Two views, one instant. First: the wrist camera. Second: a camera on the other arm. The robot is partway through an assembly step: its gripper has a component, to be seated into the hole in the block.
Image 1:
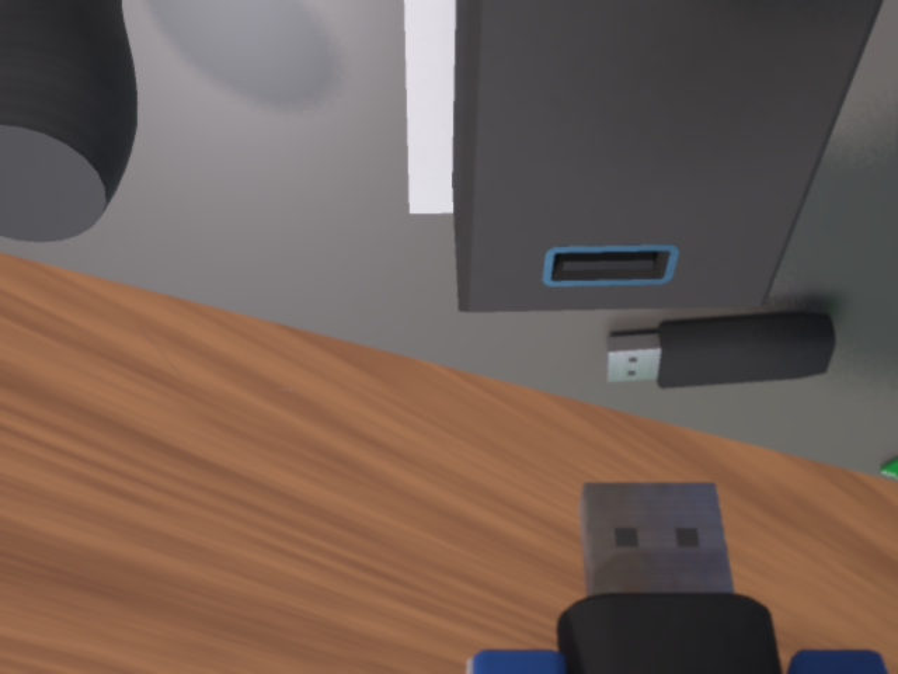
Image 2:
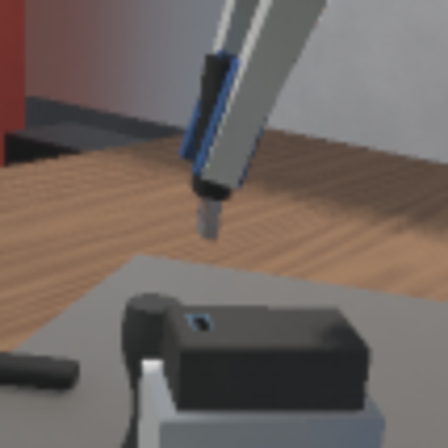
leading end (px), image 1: (646, 493)
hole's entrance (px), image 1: (609, 265)
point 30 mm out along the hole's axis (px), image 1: (650, 522)
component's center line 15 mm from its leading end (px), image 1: (666, 651)
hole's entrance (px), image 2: (200, 322)
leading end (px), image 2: (206, 234)
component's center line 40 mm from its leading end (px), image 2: (221, 94)
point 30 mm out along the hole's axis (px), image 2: (207, 225)
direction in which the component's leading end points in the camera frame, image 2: [-0.11, 0.94, 0.33]
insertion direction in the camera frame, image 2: [-0.08, 0.93, 0.37]
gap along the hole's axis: 27 mm
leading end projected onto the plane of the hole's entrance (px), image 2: (200, 322)
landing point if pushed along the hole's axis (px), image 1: (610, 265)
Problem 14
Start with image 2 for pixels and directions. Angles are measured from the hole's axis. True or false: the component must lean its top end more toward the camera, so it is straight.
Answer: True
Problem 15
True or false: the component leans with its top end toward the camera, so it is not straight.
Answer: False
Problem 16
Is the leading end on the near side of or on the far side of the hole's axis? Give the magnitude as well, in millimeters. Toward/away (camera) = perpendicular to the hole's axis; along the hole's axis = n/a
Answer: 0 mm
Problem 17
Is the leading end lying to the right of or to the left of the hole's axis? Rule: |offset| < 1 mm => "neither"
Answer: neither
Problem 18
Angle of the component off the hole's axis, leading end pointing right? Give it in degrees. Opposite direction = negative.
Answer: -1.9
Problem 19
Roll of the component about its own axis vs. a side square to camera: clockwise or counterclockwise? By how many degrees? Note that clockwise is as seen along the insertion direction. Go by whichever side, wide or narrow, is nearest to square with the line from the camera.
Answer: Hard to tell from this view: somewhere between 16.0 degrees clockwise and 32.0 degrees counterclockwise. A closer look or another angle would help.
